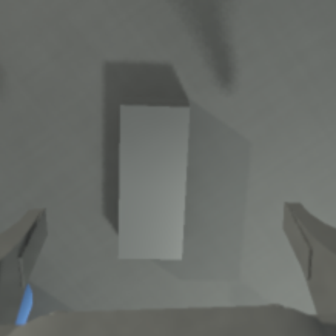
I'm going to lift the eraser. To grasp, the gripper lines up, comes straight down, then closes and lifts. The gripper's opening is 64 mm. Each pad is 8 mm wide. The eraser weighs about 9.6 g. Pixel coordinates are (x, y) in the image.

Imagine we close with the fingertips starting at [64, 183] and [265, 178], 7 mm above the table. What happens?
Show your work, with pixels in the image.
Way in: clear.
The fingers overlap it by 4 mm from their tips.
Width at the pads: 20 mm
Once gripped, the pads press on it head-on.
Weight: about 9.6 g
Center of mass: [152, 178], 0 mm horizontally from the middle of where it's gripped
The pads can hold that.
Answer: It's held firmly, and lifts cleanly.
